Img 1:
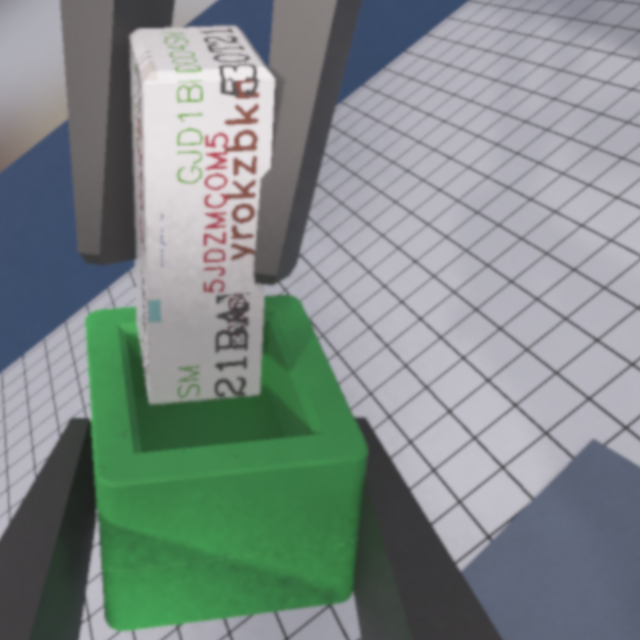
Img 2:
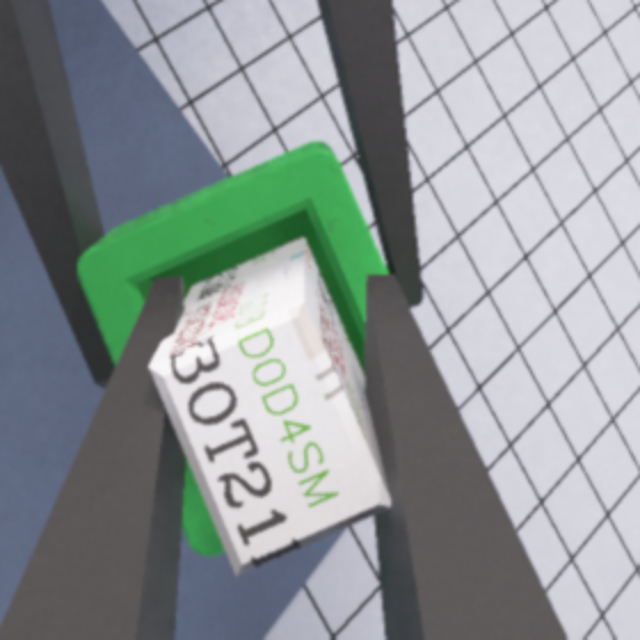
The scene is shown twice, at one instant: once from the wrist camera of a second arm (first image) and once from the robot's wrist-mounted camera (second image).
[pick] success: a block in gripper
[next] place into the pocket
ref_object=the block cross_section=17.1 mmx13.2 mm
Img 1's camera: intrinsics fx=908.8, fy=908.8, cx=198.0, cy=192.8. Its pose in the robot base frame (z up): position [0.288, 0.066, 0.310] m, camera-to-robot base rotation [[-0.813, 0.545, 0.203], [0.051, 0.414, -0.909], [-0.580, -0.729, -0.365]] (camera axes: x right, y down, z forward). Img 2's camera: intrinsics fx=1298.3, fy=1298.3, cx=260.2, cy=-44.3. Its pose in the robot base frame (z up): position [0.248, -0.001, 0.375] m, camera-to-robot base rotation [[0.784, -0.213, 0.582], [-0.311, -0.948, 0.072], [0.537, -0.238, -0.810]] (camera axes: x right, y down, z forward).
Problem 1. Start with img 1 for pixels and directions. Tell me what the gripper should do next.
It's lined up and straight, so slide it straight in.
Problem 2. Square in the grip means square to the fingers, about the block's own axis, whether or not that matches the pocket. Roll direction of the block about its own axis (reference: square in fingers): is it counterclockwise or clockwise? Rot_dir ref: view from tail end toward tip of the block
counterclockwise
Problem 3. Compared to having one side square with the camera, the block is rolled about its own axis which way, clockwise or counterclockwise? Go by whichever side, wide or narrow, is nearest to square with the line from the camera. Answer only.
counterclockwise
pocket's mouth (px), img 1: (212, 374)
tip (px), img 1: (194, 362)
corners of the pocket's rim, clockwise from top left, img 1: (125, 327), (269, 315), (314, 429), (141, 446)
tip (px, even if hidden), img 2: (280, 334)
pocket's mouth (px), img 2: (265, 351)
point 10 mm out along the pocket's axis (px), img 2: (263, 371)
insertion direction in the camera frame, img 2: [0.02, 0.10, 1.00]
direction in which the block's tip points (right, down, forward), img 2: [0.03, 0.09, 0.99]
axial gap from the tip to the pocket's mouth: 3.4 mm
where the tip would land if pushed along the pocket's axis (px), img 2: (280, 328)
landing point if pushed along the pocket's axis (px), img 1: (194, 383)
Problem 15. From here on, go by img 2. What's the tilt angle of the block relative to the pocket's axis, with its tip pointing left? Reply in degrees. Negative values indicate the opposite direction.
-1
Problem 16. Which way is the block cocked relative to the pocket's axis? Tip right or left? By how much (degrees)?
right, 1°
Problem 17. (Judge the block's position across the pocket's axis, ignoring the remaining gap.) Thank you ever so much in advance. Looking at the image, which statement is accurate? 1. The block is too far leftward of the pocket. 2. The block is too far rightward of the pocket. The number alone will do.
2
